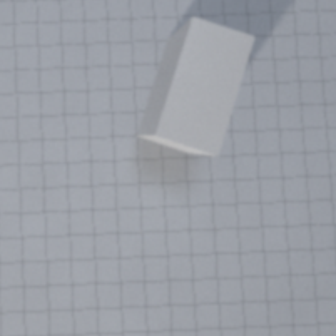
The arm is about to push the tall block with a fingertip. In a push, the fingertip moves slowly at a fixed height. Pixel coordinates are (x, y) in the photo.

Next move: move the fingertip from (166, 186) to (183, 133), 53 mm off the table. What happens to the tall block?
It slides along with almost no turn.
